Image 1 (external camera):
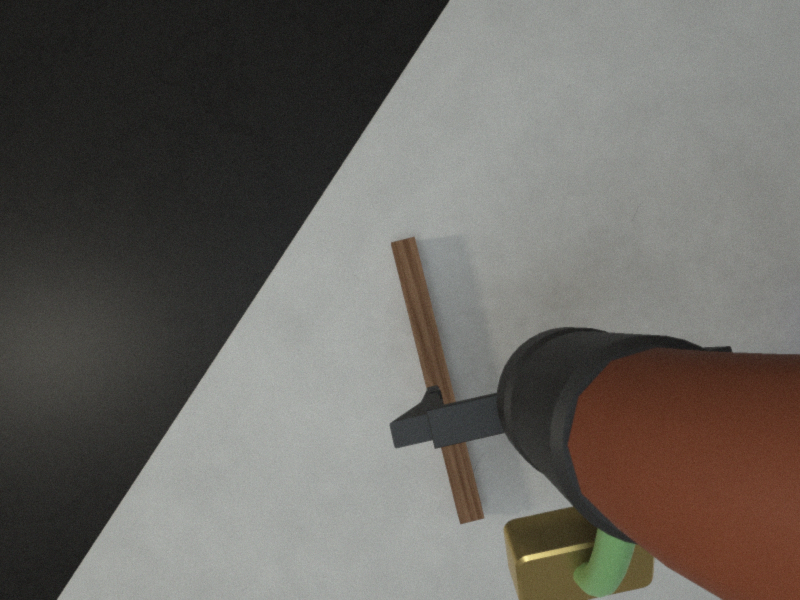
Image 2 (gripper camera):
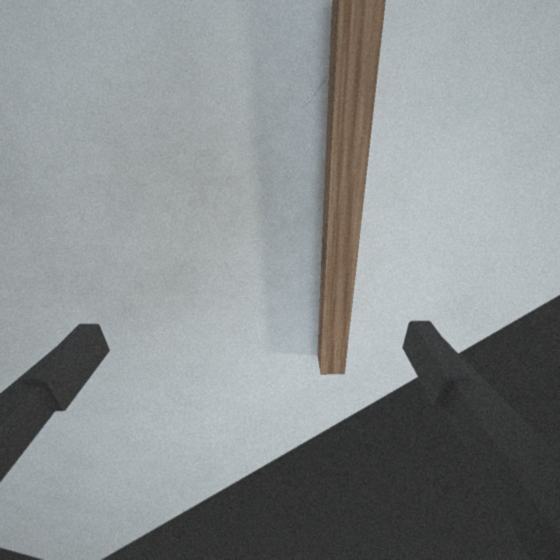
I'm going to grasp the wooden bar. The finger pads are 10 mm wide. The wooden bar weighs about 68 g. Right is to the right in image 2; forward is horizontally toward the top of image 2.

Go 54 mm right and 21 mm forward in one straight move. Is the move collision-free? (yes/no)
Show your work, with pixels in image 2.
Path of the gripper's tip: (254, 336) to (419, 286)
Height above the table: 114 mm to 114 mm
Nothing is in the way.
Answer: yes
